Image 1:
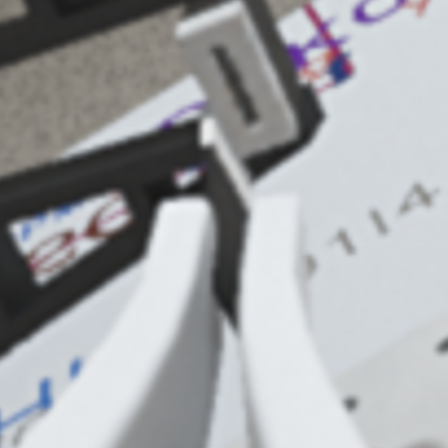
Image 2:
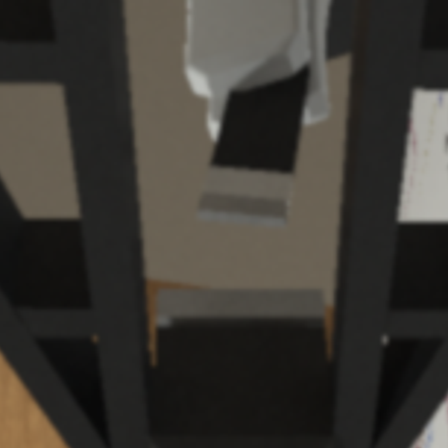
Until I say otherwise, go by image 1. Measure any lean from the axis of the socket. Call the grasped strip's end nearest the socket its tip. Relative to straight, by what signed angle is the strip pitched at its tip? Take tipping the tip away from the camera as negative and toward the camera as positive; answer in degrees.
+3°
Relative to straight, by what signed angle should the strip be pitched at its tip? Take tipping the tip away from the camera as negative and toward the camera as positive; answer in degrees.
-3°
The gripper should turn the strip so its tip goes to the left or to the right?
So the tip goes to the right.
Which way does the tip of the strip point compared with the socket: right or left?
Left
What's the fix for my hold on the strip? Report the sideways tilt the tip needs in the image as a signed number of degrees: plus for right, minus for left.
6°
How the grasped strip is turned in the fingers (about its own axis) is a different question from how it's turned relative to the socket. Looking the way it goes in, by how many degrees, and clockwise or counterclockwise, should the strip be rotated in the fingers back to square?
It should be rotated 21° clockwise back to square.
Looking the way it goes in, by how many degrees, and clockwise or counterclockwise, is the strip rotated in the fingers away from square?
It's rotated 21° counterclockwise away from square.
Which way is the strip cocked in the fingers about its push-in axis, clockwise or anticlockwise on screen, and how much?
anticlockwise, 21°
